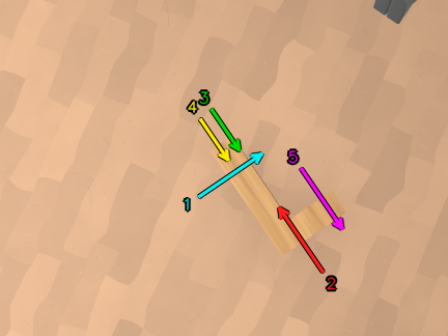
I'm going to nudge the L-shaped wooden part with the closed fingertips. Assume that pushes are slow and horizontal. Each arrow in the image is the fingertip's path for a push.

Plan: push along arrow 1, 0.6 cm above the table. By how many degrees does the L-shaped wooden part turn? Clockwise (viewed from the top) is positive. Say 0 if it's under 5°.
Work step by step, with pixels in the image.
The push goes from (199, 196) to (261, 154).
In the image, it goes mostly right.
The center of mass is at (275, 203).
The push's line passes above the center of mass.
Pushing right, above the center of mass, turns it clockwise.
Answer: 36
